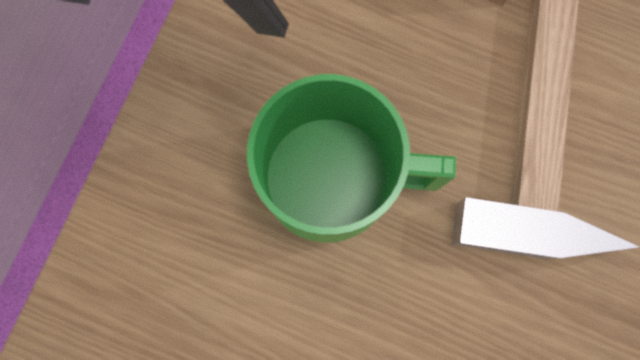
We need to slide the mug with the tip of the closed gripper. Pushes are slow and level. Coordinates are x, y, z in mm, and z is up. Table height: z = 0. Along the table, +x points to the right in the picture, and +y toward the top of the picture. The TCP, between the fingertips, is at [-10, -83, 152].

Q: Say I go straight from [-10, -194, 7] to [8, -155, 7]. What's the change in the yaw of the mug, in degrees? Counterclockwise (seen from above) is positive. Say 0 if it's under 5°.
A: 0
